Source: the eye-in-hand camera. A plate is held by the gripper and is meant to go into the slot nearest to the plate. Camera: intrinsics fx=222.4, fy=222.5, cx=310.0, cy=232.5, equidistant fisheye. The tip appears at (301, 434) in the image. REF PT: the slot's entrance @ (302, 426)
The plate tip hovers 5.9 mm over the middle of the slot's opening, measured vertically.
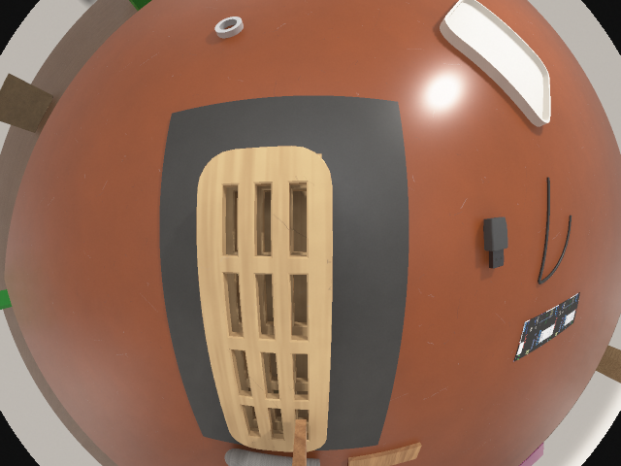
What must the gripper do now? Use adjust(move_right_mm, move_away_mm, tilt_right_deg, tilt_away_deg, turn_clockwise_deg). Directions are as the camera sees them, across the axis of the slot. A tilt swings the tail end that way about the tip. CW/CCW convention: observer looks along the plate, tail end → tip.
adjust(0.1, 0.5, 0, 0, 0)
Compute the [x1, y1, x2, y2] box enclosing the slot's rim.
[294, 410, 308, 440]
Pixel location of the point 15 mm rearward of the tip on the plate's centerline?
(300, 456)
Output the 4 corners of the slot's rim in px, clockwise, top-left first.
(294, 410), (308, 410), (308, 440), (296, 440)
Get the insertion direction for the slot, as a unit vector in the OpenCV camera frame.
[0.00, -0.01, 1.00]
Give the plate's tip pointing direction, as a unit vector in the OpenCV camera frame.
[0.00, -0.01, 1.00]
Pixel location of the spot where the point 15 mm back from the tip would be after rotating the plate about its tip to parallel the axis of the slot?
(300, 456)
